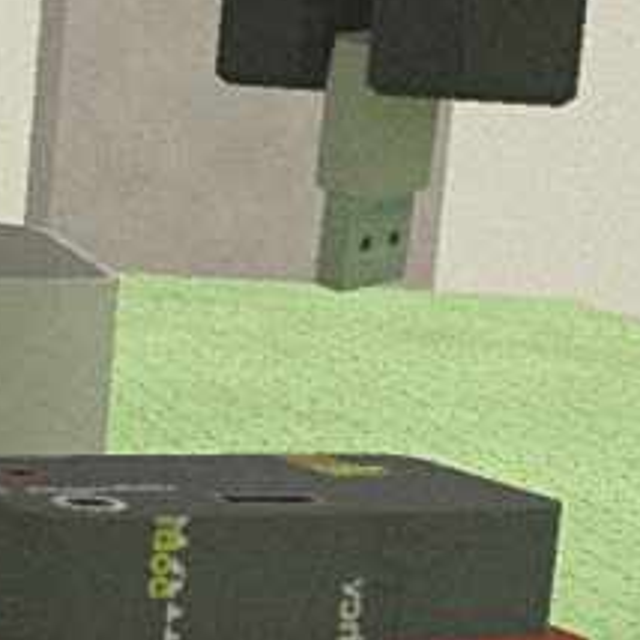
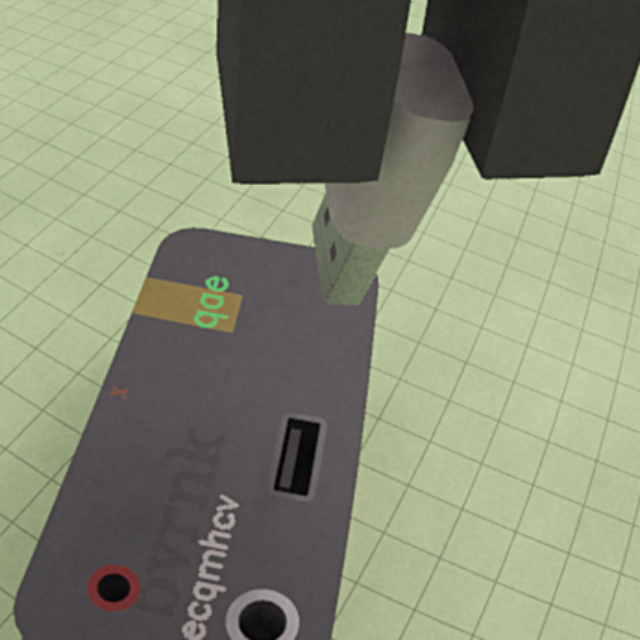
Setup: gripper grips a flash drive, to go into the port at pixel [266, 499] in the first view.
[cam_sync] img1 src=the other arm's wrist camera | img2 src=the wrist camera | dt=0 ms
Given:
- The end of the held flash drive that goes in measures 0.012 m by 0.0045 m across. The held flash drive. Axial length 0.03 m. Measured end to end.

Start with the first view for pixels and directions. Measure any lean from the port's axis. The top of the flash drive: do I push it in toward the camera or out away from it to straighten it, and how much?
Out away from the camera, 11.2 degrees

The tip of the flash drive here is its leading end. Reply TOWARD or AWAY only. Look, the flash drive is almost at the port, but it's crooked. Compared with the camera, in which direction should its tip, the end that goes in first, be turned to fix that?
TOWARD

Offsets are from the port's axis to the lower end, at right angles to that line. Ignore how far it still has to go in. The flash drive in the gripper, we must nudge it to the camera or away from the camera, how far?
To the camera, 6.5 mm.

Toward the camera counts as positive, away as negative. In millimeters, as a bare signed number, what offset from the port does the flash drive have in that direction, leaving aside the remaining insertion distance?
-6.5
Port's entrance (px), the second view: [297, 455]
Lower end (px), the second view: [334, 264]

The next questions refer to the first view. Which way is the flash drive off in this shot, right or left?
It's off to the right.

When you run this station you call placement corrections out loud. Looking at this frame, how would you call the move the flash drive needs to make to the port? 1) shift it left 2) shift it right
1
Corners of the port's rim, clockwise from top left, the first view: [213, 496], [297, 494], [320, 502], [234, 504]

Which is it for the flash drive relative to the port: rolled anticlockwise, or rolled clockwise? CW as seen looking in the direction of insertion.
Anticlockwise
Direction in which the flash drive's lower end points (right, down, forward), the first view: [-0.04, 0.94, 0.34]
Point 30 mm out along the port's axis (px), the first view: [289, 255]
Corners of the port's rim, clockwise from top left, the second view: [287, 417], [321, 423], [308, 497], [272, 490]
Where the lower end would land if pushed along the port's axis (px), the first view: [338, 497]
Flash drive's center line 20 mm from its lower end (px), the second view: [389, 148]

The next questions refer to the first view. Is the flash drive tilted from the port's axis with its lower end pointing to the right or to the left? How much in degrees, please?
1.2° left
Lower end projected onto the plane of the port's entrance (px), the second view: [306, 394]
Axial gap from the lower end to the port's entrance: 27.1 mm
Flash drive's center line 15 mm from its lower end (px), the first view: [374, 162]
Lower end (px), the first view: [359, 281]
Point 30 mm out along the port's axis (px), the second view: [330, 314]

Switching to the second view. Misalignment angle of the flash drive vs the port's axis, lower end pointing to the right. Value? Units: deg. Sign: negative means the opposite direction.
-10.0

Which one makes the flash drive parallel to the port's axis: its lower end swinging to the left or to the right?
Right
